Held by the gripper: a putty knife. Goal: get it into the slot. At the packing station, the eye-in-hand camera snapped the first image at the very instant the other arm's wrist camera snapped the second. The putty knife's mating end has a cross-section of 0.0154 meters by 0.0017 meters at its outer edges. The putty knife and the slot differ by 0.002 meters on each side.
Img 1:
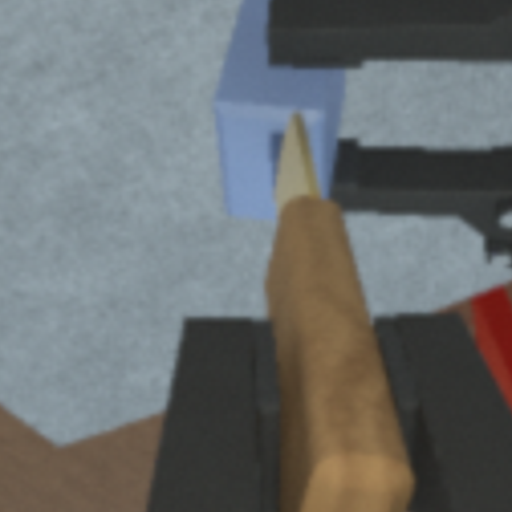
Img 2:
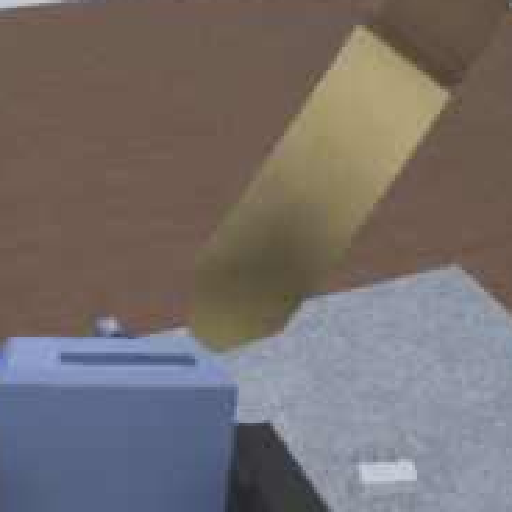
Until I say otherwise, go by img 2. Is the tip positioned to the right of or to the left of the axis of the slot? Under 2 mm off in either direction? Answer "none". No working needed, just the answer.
Right
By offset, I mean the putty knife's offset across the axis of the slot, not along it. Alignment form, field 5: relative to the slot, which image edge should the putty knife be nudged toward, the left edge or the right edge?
Left edge
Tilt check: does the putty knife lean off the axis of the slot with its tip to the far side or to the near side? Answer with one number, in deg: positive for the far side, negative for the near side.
7
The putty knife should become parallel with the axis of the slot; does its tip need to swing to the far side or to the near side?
Near side
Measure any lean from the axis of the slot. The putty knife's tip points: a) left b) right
a
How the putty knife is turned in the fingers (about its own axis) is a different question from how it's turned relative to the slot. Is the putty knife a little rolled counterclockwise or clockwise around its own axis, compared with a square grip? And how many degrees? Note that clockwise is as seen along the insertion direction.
Clockwise, 12°
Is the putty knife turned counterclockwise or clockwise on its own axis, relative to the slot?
Clockwise
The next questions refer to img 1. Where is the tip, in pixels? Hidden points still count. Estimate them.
x=285, y=139
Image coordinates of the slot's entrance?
x=285, y=167
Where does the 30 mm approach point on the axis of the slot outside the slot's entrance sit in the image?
x=258, y=297
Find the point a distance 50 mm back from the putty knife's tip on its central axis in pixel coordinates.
x=303, y=249
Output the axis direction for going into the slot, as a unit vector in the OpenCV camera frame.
[0.18, -0.73, 0.66]
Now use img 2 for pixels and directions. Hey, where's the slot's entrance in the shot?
x=127, y=359
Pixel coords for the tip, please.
x=203, y=344
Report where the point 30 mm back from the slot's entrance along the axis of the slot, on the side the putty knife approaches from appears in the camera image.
x=135, y=145
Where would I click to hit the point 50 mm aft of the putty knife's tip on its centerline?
x=410, y=52
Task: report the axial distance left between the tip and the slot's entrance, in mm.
2.5 mm
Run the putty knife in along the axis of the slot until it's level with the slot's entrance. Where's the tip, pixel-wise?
x=201, y=361
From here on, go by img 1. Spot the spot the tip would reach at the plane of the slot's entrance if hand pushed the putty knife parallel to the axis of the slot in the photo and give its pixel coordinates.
x=288, y=129
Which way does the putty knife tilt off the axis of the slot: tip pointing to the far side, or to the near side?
Far side
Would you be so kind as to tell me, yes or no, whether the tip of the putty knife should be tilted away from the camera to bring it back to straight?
No
